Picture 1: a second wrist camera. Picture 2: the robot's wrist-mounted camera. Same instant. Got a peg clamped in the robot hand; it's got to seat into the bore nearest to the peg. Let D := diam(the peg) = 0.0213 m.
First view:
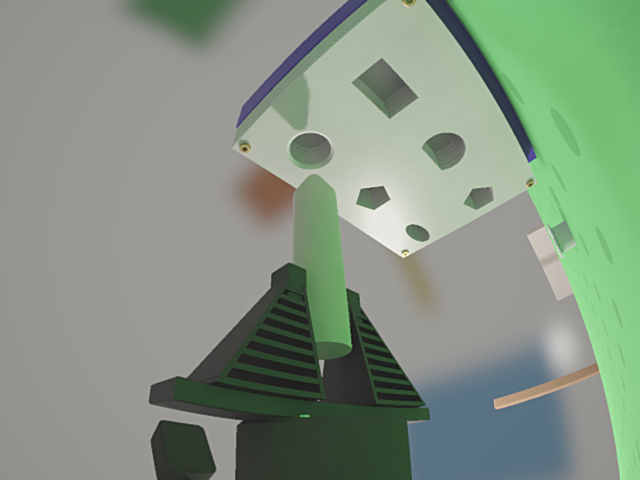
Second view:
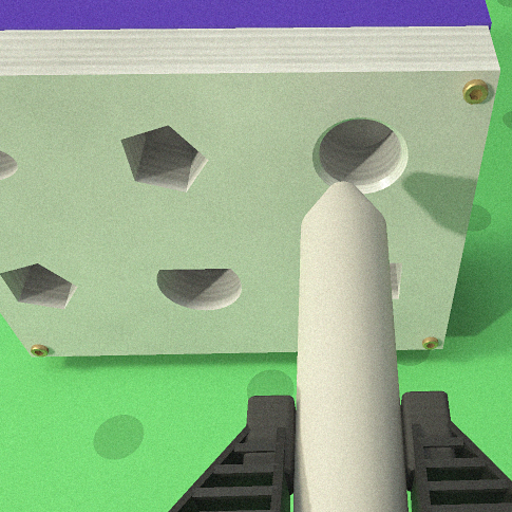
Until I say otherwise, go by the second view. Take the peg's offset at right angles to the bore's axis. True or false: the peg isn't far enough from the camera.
True
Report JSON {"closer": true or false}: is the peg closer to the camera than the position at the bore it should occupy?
{"closer": true}
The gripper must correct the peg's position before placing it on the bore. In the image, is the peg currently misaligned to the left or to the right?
To the left
